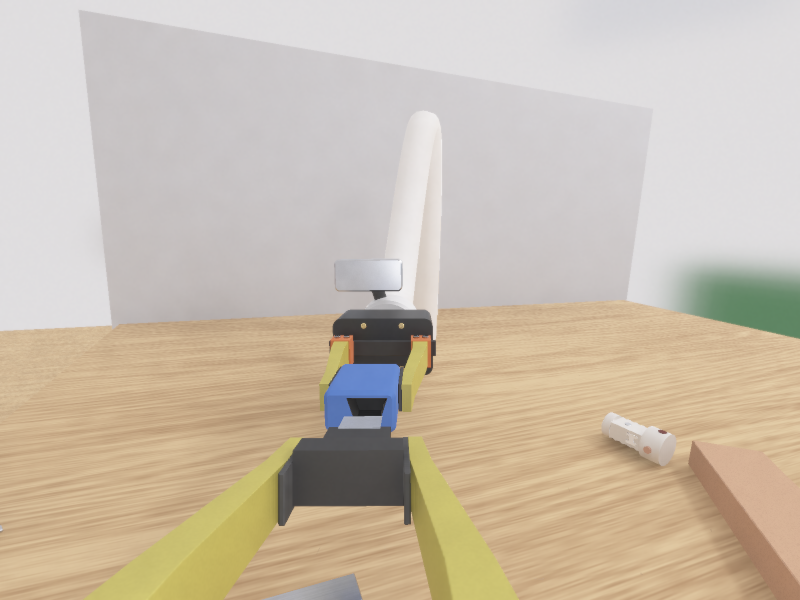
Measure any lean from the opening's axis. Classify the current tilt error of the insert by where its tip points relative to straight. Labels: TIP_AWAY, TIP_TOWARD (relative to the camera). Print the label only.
TIP_AWAY
